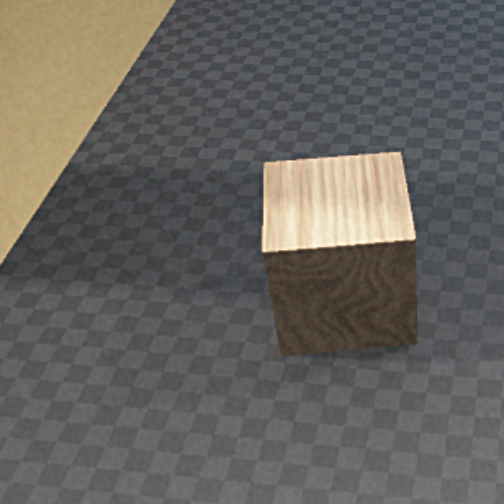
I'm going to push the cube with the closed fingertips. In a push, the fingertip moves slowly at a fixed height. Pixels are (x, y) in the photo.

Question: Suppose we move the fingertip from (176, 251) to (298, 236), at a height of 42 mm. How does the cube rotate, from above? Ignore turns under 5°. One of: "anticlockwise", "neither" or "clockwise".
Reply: anticlockwise
